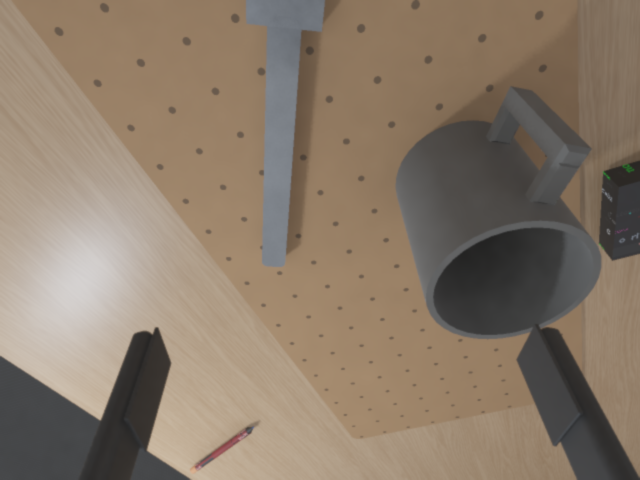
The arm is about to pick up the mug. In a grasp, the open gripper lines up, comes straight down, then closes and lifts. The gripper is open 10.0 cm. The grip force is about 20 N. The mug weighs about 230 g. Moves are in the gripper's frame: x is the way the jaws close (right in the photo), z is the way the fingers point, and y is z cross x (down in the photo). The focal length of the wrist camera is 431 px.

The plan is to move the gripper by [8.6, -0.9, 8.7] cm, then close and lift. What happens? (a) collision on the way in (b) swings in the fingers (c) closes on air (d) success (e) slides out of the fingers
d

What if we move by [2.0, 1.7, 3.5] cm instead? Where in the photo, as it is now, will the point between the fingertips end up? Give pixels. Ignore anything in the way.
[392, 292]

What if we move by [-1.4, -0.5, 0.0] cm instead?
[296, 333]

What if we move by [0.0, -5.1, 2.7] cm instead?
[350, 131]

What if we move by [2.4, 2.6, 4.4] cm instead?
[396, 290]
